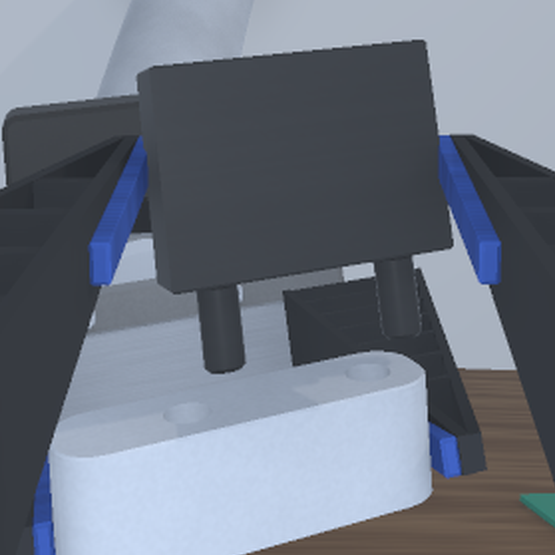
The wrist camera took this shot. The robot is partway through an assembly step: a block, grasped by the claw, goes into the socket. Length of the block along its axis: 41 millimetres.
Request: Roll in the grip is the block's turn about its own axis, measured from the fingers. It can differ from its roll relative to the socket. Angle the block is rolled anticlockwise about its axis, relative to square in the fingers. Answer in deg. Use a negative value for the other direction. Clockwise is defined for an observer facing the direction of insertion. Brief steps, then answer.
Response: Across its leading end, its midline runs from (205, 373) to (420, 332)
Square in the fingers, that would run from (203, 366) to (429, 338)
So it's rolled about 17° anticlockwise
=> +17
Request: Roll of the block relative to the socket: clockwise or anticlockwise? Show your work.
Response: Across its leading end, its midline runs from (205, 373) to (420, 332)
Matched to the socket, that would run from (208, 375) to (416, 331)
So it's rolled about 5° clockwise
=> Clockwise
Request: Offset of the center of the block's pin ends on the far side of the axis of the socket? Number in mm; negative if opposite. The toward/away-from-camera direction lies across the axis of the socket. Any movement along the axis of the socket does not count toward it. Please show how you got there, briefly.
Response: Leading end at (316, 352), socket at (280, 392)
Gap along the axis ≈ 3.2 mm
Pushed straight in, it lands at (318, 375)
Its miss has a component of 14.3 px further from the camera
Scale that way ≈ 2.96 px/mm
Offset = 14.3 / 2.96 = 4.8 mm
=> +4.8
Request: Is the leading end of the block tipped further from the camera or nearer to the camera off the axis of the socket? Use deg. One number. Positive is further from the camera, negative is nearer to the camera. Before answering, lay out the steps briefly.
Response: If it were straight, the block would be seen about 70° from end-on
It's seen about 78° from end-on
Its tail end leans 78 - 70 = 8° further from the camera, so its leading end points nearer to the camera
=> -8
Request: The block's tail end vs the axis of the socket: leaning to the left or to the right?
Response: Left
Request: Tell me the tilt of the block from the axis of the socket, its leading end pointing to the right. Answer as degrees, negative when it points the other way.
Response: +3
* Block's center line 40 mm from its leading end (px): (282, 60)
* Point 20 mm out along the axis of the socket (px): (271, 241)
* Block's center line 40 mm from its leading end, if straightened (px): (298, 60)
